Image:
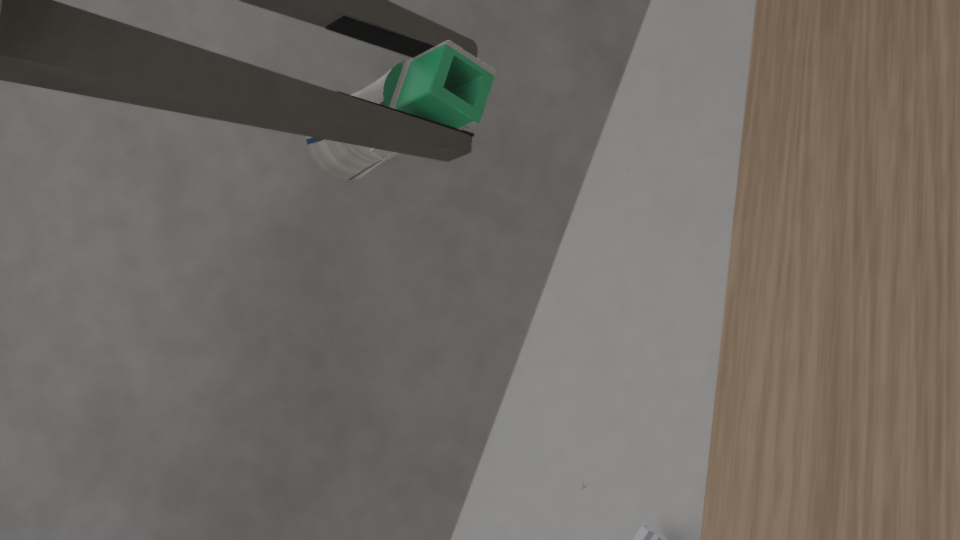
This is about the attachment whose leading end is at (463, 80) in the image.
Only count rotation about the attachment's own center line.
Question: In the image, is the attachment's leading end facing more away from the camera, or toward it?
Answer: Toward
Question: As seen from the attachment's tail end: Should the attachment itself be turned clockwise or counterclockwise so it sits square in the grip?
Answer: Clockwise
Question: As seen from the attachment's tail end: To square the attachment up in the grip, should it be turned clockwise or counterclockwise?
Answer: Clockwise
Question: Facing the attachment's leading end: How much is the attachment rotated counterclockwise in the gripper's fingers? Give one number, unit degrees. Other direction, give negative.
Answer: -15
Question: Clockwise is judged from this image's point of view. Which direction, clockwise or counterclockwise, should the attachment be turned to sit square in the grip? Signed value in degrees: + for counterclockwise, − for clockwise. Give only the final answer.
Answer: 15
